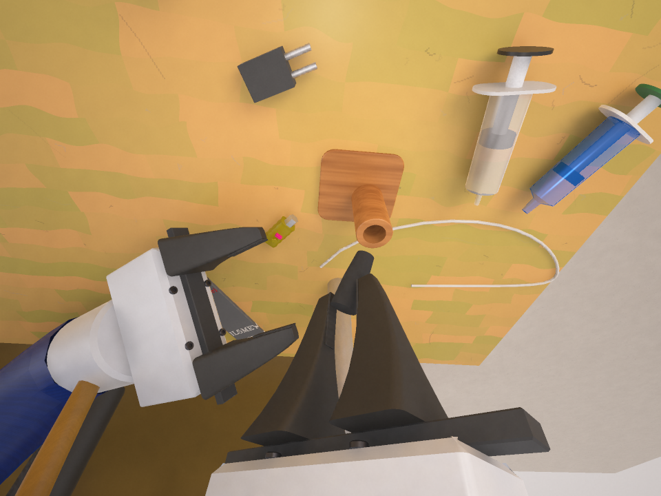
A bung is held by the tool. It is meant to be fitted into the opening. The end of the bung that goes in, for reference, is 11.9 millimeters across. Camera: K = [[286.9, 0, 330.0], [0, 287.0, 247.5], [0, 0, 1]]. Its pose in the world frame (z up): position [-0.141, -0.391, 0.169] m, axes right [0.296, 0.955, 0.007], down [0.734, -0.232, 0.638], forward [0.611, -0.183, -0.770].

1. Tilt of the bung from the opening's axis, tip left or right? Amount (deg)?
28° right

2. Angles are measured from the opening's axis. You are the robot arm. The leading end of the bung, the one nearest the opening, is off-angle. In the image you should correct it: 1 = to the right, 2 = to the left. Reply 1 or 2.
2
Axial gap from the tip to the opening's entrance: 19 mm

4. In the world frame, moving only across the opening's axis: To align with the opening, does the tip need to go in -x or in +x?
+x

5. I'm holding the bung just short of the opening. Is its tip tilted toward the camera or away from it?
Toward the camera.

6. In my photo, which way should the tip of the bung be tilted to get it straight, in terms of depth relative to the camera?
Away from the camera
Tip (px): (365, 255)

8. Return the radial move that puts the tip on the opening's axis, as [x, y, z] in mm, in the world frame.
[3.3, 6.4, 0.0]
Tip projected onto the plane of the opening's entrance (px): (361, 232)
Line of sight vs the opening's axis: 38°
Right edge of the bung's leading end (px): (374, 257)

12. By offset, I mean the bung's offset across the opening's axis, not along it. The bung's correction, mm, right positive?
7 mm

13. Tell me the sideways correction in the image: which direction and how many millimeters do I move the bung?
Right, 7 mm

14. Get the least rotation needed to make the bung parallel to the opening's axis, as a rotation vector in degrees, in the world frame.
[-30, -13, 0]

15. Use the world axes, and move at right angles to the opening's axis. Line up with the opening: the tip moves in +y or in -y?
+y

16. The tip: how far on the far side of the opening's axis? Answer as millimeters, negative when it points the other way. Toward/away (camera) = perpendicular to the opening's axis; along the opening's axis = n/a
-3

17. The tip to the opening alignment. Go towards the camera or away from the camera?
Away
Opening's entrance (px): (374, 234)
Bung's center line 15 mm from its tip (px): (354, 281)
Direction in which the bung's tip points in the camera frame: [0.40, -0.81, 0.43]
